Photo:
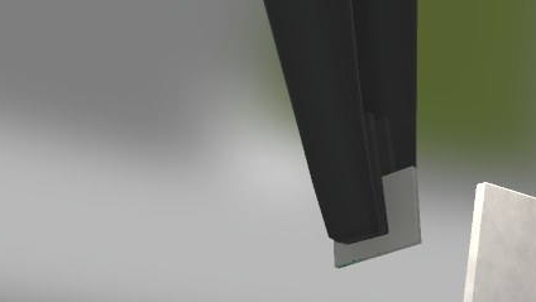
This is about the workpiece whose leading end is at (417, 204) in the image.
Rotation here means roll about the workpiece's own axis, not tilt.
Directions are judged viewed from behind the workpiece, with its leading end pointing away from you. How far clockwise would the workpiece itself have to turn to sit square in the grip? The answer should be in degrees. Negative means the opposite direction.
11
